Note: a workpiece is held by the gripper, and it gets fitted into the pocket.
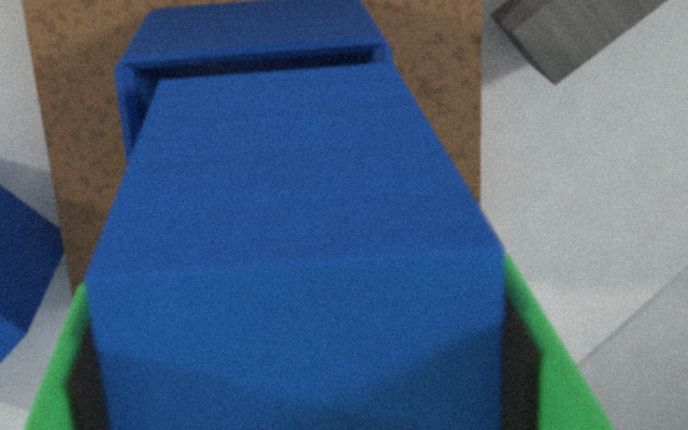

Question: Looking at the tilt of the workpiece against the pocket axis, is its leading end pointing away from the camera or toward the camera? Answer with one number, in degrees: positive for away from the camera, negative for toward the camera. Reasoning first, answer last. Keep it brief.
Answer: Leading end at (283, 177)
50 mm back along its center line: (296, 324)
If it were straight, that would be at (296, 324)
The difference has a component of 0.0 px toward the camera
At about 5.8 px/mm, that's 0.0 / 5.8 = 0.0 mm
Its back end leans asin(0.0 / 50) = 0° that way
Answer: 0

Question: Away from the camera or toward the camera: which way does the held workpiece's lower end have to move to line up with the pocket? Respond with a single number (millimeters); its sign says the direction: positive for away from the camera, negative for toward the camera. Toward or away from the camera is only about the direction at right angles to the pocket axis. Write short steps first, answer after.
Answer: Leading end at (283, 177), pocket at (262, 174)
Gap along the axis ≈ 4.4 mm
Pushed straight in, it lands at (283, 168)
Its miss has a component of 5.0 px toward the camera
Scale that way ≈ 4.21 px/mm
Offset = 5.0 / 4.21 = 1.2 mm
Answer: 1.2
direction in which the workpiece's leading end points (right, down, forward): [-0.01, -0.28, 0.96]
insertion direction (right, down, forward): [-0.01, -0.28, 0.96]
